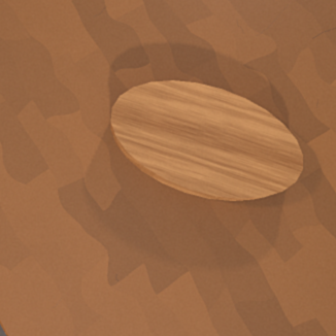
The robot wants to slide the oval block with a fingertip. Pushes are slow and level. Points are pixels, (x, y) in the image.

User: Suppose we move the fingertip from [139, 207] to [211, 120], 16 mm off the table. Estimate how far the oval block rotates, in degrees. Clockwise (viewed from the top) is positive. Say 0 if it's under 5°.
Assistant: 14
